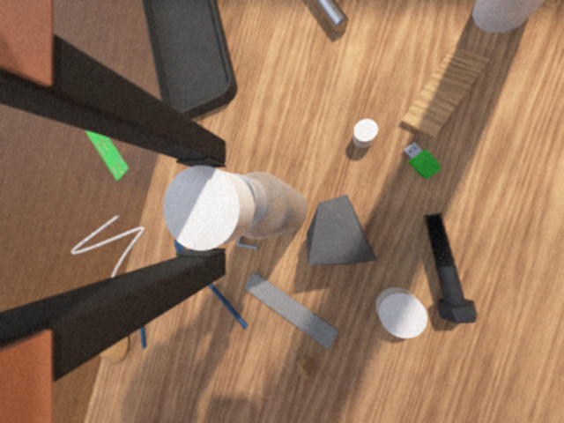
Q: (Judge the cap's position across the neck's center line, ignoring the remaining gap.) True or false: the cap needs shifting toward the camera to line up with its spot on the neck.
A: False
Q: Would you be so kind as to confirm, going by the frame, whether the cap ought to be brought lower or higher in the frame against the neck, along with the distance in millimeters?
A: Higher, 4.9 mm
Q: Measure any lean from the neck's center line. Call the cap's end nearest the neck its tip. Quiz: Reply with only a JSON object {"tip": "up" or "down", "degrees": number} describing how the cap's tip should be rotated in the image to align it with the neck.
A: {"tip": "down", "degrees": 3}
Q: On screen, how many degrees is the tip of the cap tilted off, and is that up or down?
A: 3°, up
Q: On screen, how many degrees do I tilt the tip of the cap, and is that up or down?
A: 3°, down
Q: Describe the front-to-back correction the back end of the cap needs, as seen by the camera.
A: Leaning away from the camera
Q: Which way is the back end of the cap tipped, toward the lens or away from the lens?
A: Toward the lens
